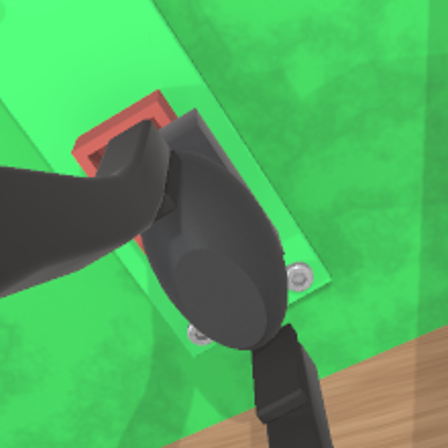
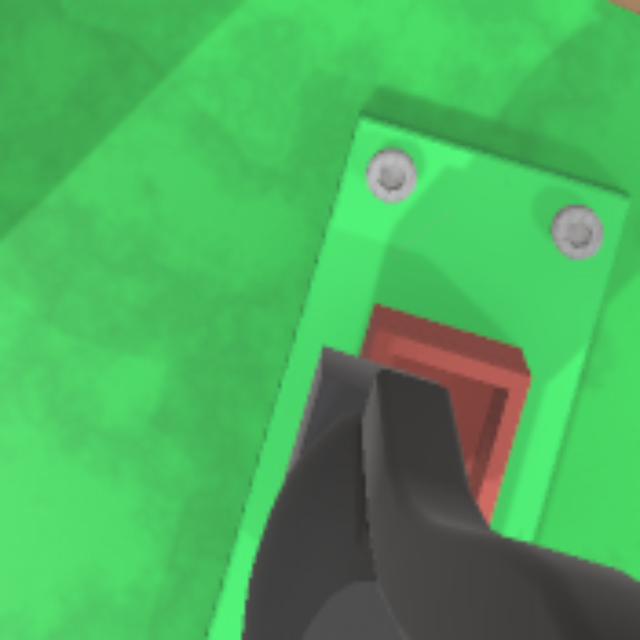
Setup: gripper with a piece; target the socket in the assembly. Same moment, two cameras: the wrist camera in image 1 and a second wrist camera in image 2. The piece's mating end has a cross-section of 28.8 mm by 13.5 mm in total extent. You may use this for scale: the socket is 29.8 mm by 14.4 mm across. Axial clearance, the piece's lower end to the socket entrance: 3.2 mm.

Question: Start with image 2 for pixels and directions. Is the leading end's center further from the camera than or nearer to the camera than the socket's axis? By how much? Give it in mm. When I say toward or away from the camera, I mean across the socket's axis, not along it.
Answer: 3.6 mm nearer

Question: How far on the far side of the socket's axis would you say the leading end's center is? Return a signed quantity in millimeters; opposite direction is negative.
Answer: -3.6

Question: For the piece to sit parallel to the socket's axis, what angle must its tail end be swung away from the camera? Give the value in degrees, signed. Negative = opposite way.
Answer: +2.5

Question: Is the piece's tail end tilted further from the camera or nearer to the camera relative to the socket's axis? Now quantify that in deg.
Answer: 2.5° nearer

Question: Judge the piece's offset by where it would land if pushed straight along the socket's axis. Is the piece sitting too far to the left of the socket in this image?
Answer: Yes

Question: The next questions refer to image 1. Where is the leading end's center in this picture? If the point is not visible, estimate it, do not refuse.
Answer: [205, 186]

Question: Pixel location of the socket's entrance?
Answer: [164, 199]

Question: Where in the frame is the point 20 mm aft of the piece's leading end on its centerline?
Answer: [213, 241]

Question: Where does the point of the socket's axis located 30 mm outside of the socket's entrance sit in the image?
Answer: [158, 286]

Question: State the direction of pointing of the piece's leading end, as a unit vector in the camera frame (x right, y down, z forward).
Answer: [-0.11, -0.31, 0.95]

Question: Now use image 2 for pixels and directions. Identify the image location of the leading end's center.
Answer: [343, 485]

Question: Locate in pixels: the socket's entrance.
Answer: [412, 497]

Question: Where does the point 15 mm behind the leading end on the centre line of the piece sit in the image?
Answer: [344, 557]

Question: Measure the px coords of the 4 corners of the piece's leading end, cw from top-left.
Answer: [323, 347], [432, 382], [363, 625], [253, 590]

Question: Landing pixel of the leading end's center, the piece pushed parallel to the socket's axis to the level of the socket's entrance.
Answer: [343, 471]

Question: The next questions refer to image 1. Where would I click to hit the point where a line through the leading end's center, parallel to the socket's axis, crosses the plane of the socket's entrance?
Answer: [204, 179]

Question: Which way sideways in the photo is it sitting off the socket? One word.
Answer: right
